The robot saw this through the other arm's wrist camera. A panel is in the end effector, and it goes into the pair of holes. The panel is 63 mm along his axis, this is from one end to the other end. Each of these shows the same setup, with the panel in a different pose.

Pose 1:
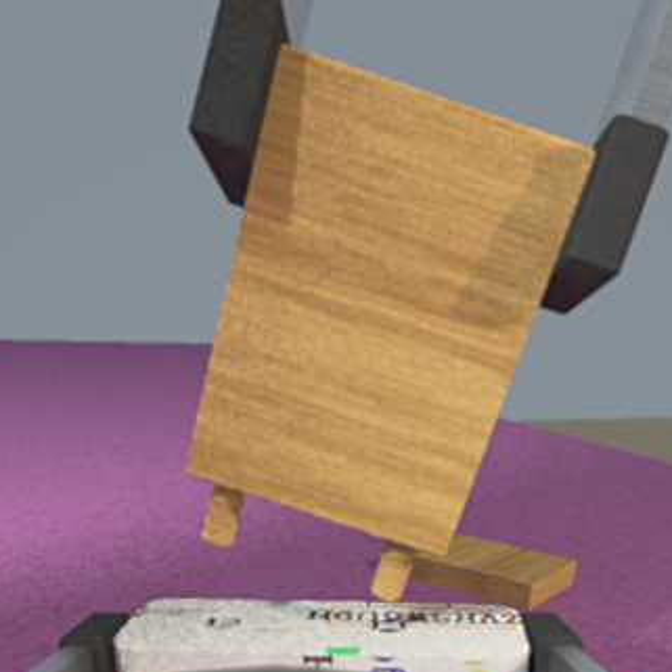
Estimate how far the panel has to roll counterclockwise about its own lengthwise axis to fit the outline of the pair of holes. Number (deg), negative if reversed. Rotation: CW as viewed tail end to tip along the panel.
0
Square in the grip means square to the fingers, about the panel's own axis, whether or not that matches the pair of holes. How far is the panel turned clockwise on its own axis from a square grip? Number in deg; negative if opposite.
0

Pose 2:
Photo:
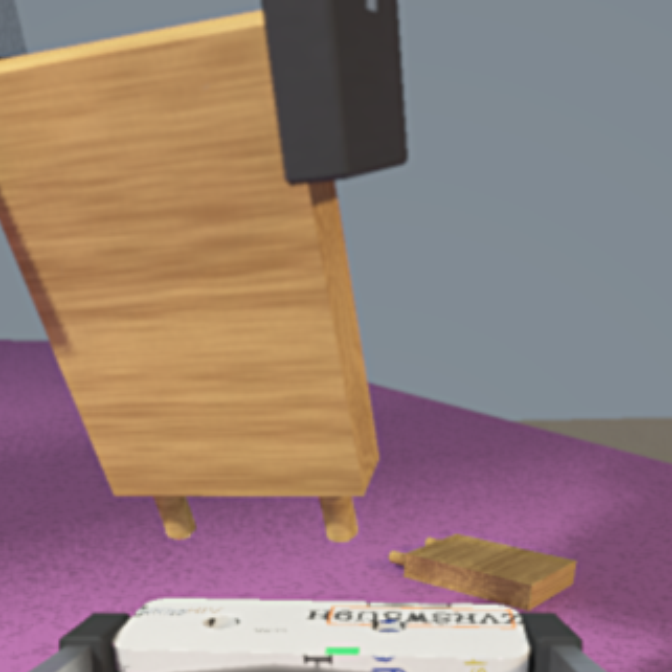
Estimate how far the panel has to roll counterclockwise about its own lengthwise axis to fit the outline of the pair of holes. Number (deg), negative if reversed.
11
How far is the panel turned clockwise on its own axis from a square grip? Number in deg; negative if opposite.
0

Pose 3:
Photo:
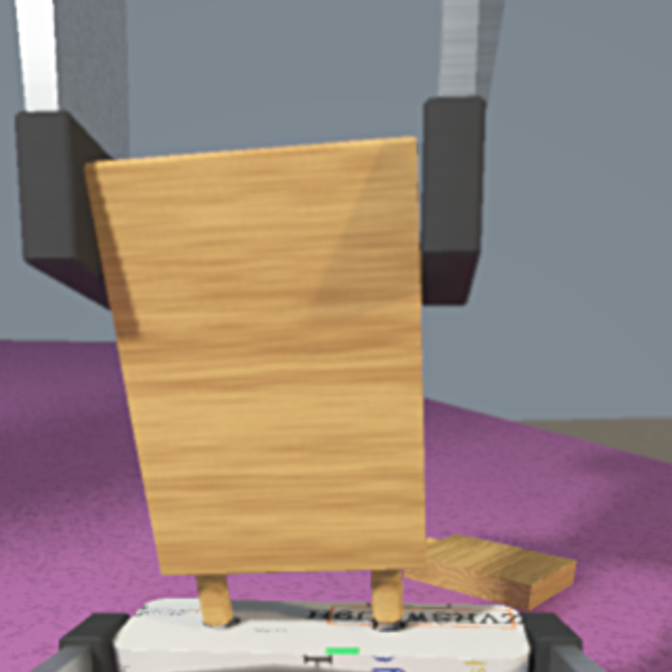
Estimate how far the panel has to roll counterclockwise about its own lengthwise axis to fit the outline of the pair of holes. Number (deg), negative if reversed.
0
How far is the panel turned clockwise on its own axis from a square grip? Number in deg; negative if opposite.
0

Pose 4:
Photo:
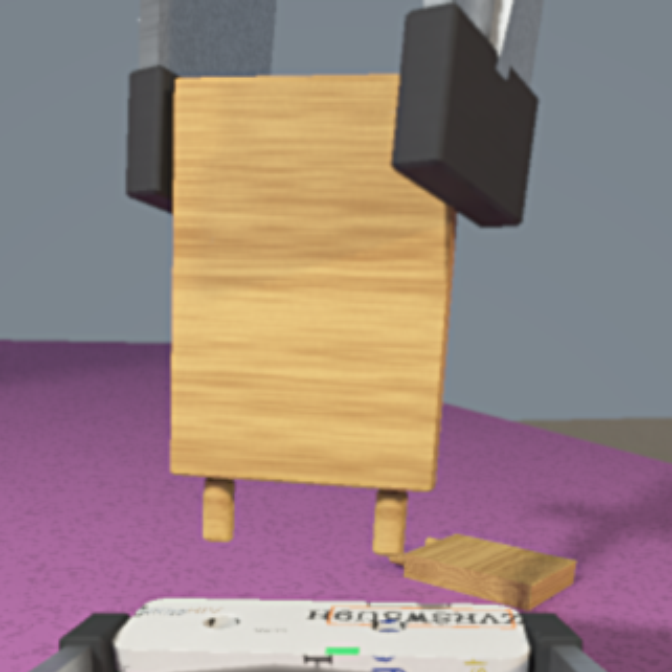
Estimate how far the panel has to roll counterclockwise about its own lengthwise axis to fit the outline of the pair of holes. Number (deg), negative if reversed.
6
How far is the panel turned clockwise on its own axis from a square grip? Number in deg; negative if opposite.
-22

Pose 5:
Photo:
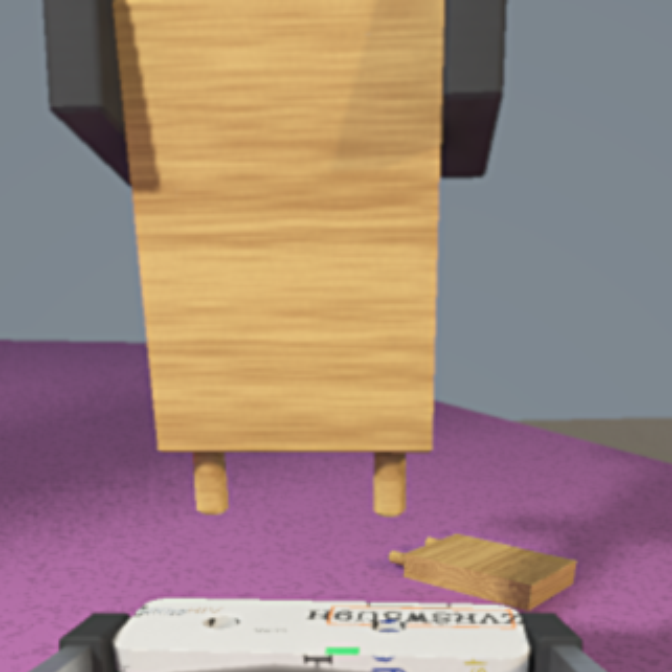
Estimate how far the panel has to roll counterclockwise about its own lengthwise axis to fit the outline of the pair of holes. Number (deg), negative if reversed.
0
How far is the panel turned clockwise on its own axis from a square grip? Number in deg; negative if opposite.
0

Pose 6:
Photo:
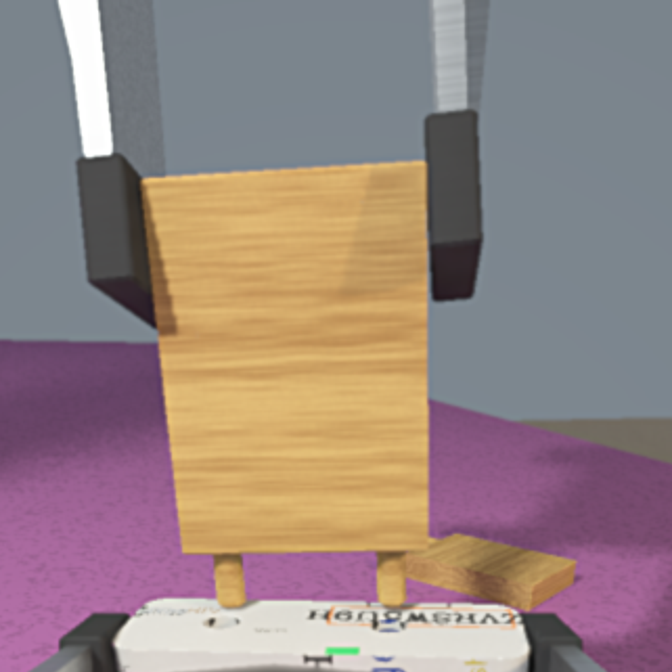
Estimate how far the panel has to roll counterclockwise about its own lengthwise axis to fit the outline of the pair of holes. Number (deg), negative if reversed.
0
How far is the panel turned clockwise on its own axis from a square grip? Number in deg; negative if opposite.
0

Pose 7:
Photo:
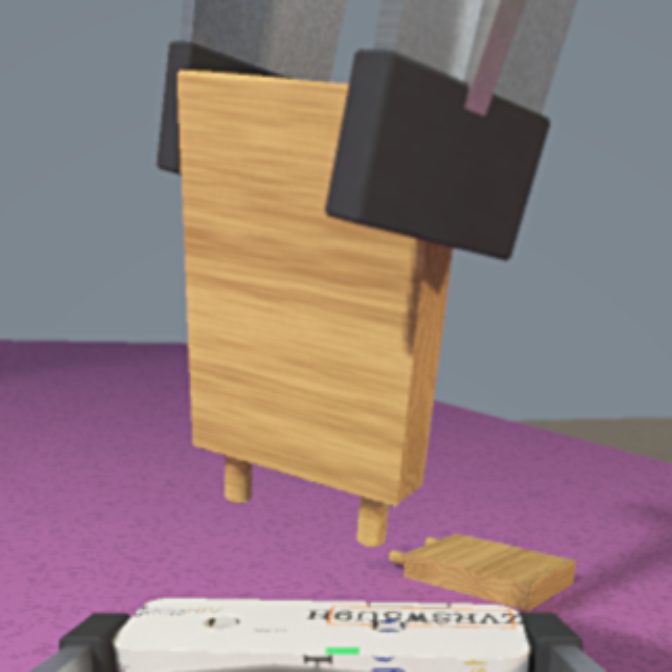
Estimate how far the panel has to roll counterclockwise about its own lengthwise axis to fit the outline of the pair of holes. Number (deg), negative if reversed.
24
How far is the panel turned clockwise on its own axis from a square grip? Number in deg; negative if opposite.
-25

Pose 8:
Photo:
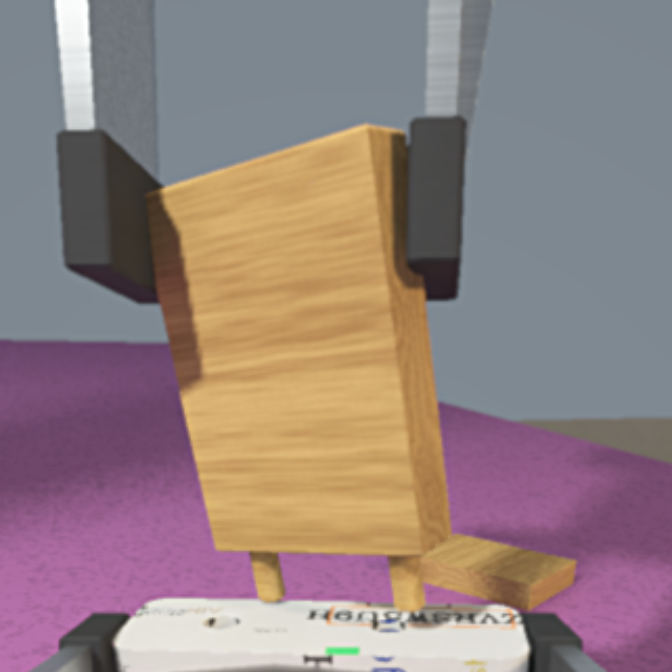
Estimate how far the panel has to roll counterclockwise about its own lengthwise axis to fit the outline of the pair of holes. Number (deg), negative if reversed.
27
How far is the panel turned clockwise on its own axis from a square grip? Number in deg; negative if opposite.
26
